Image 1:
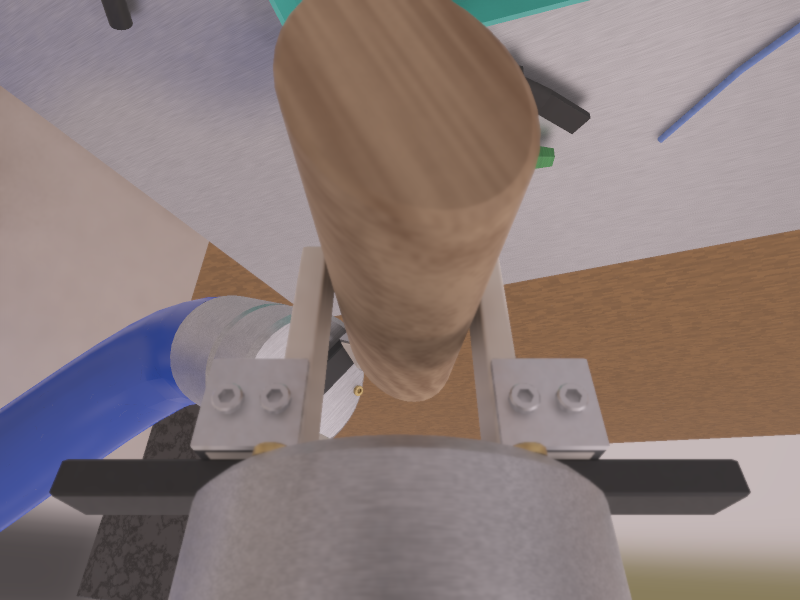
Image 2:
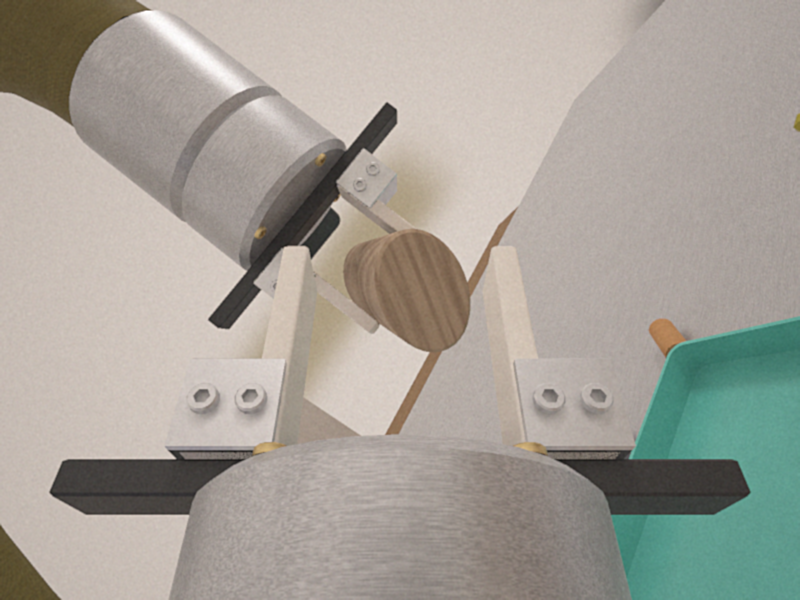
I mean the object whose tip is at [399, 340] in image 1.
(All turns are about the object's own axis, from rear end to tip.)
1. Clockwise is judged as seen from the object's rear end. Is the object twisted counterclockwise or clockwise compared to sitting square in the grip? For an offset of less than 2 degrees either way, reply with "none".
Counterclockwise
